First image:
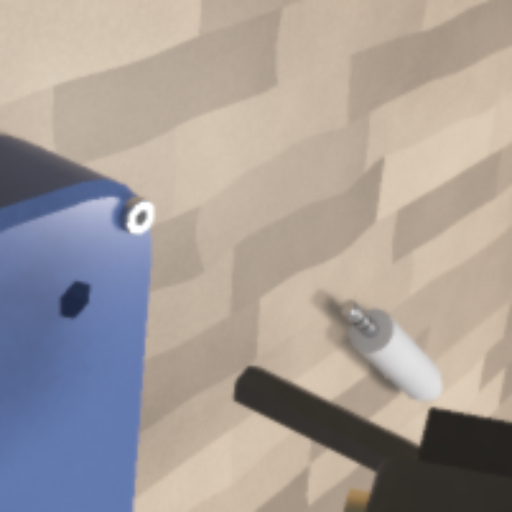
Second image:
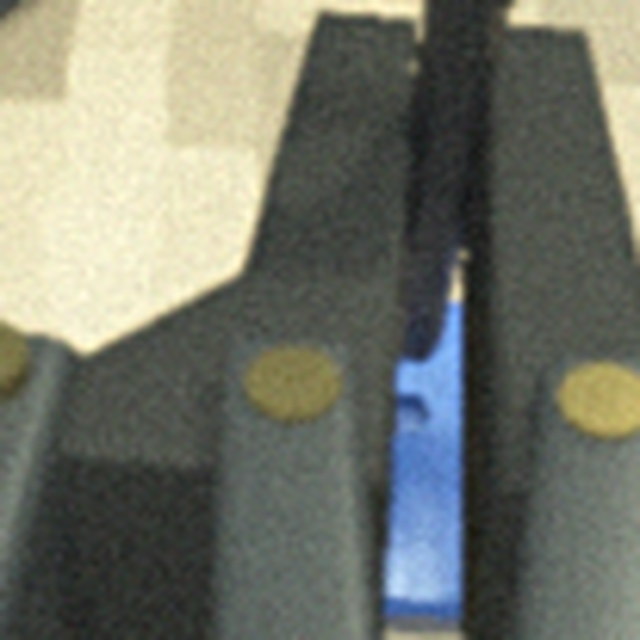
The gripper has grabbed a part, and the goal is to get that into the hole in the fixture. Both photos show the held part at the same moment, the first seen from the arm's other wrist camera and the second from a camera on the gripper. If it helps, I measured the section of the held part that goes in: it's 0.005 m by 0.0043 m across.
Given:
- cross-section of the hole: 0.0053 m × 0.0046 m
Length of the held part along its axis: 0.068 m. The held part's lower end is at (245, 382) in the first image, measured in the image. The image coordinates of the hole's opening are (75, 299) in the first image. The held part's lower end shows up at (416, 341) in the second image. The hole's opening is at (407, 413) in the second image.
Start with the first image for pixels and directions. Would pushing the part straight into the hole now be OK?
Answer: Yes. It's lined up and straight, so guide it straight in.

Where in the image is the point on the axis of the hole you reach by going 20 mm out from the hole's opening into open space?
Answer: (206, 364)

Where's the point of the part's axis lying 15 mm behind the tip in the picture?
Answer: (353, 436)

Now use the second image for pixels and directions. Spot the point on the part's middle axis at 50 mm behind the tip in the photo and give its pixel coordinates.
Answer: (453, 91)

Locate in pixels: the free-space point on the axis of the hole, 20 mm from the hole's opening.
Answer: (414, 359)

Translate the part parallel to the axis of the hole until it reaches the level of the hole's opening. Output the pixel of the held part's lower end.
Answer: (406, 412)

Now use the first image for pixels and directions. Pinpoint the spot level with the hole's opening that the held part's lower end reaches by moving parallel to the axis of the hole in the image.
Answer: (75, 299)

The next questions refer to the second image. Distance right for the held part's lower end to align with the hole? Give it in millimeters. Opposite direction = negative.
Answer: 0.1
